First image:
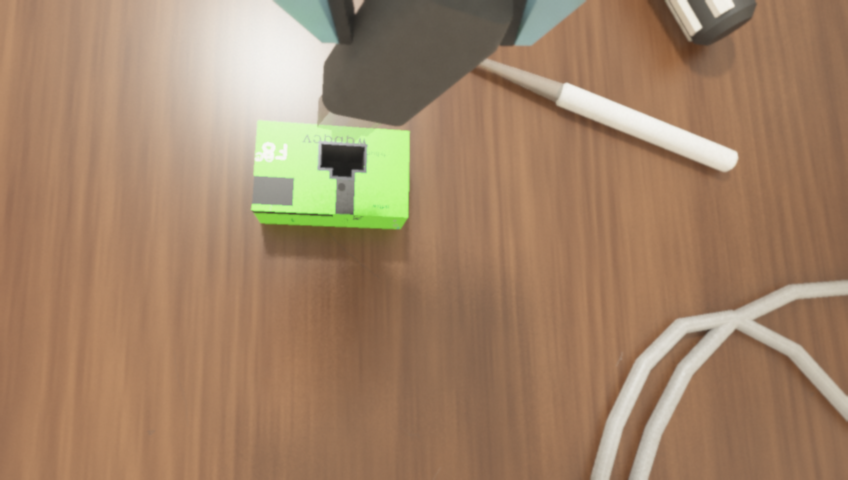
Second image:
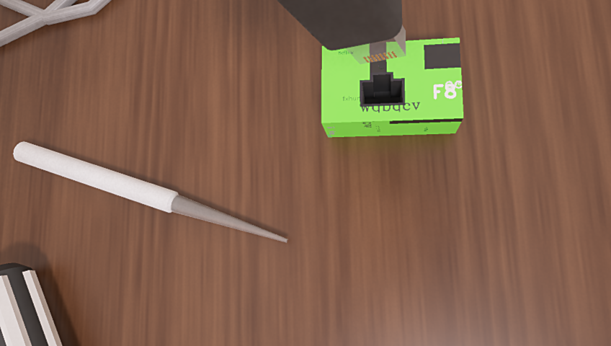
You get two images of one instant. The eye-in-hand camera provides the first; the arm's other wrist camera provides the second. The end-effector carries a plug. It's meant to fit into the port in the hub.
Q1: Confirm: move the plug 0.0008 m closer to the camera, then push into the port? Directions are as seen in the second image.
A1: Not yet. Swing the plug's top 17° right, pivoting on its bottom. Then make that move, and slide it straight in.
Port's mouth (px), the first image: [342, 157]
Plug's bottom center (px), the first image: [342, 118]
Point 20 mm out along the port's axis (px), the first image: [343, 130]
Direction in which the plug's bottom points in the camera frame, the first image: [-0.45, 0.14, 0.88]
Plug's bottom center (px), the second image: [382, 48]
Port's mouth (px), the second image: [382, 92]
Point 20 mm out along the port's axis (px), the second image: [381, 66]
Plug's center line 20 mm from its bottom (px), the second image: [353, 9]
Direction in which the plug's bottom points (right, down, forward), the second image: [0.45, 0.18, 0.88]
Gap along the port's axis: 0.0293 m
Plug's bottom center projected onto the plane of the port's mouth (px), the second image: [383, 89]
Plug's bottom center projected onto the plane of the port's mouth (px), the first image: [341, 159]
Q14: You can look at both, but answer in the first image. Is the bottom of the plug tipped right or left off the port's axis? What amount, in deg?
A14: Left, 17°
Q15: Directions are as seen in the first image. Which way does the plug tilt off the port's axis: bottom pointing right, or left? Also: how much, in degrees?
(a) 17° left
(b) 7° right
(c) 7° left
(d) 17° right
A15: a
